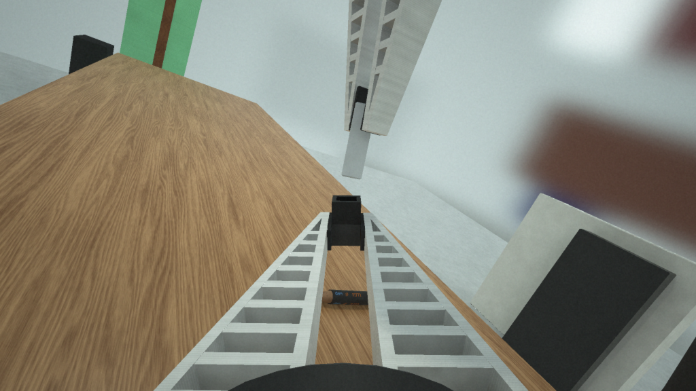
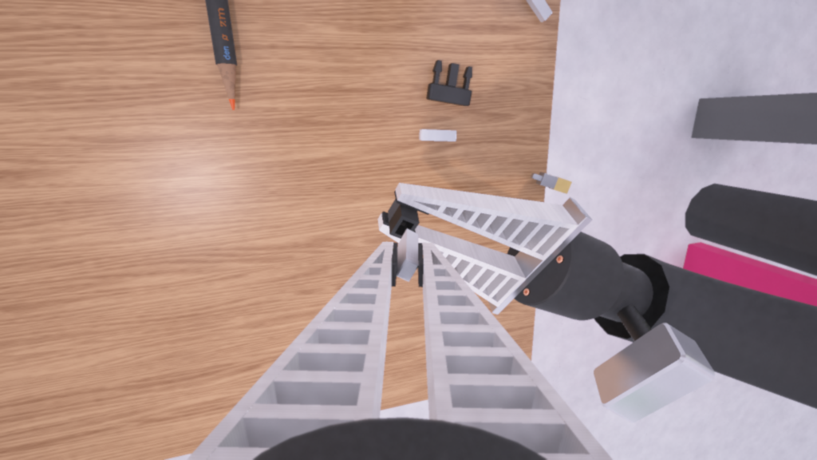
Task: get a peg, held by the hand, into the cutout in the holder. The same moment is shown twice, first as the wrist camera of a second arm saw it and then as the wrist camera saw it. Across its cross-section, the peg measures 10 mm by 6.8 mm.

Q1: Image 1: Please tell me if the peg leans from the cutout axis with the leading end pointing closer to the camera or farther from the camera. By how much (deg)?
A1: 11.9° closer

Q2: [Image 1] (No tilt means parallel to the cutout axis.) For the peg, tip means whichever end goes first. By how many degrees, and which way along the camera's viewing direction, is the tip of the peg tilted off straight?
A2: 11.9° toward the camera

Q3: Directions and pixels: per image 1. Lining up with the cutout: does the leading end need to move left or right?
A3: left

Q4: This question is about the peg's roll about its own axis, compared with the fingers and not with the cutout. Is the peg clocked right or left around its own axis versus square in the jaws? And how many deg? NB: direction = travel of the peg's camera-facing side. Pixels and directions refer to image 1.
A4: 27.4° left

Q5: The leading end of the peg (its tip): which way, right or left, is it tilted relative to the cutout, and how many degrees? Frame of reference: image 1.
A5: Left, 10.5°

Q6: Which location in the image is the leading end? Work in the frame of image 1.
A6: (350, 177)

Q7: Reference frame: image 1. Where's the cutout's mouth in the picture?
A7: (346, 198)

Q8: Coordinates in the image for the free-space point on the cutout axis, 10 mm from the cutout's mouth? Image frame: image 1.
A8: (346, 179)

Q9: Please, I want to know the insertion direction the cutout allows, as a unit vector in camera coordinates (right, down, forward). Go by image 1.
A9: [-0.02, 0.95, 0.32]

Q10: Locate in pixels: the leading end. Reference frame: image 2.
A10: (408, 238)

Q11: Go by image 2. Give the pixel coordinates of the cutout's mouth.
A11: (404, 228)

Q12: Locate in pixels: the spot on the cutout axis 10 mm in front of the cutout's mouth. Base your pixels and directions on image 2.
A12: (405, 239)

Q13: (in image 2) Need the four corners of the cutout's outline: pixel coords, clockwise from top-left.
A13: (403, 219), (414, 224), (405, 237), (394, 233)

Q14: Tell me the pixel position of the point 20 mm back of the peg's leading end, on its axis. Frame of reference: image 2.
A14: (407, 255)

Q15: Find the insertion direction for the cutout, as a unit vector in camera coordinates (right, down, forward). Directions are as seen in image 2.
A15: [-0.08, -0.62, 0.78]

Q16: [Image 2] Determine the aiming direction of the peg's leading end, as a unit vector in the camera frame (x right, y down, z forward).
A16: [0.01, -0.40, 0.92]

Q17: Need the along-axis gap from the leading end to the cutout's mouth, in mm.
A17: 11.1

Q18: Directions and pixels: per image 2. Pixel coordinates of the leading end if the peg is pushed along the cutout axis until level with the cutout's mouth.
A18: (406, 226)

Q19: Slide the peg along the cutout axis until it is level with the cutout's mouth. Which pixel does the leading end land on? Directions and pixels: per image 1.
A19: (350, 198)

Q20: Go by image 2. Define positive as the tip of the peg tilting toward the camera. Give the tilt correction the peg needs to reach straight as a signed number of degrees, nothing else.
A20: 15.4

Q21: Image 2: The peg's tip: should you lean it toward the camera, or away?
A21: toward

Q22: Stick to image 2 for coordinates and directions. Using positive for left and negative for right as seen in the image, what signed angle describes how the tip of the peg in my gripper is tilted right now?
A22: -3.6°
